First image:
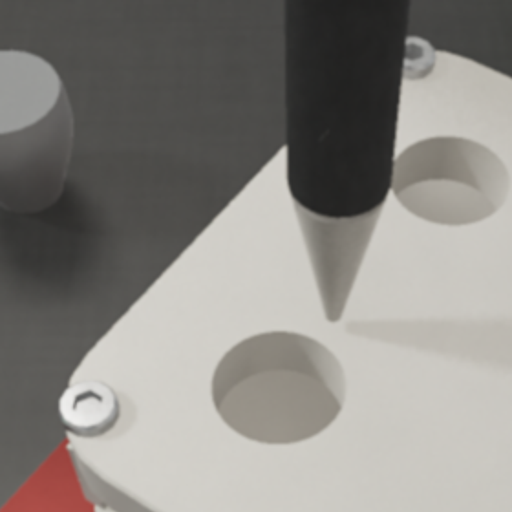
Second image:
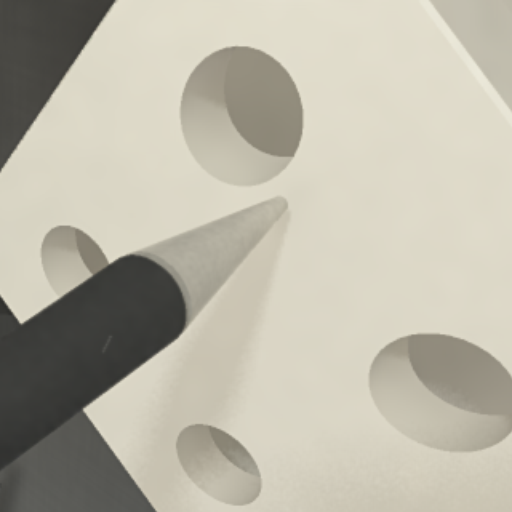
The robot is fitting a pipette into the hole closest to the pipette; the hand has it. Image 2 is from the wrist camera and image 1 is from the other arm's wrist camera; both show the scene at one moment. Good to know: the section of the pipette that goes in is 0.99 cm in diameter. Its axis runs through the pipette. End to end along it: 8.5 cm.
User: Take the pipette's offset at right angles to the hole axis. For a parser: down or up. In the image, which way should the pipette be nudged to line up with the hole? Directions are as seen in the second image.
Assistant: up
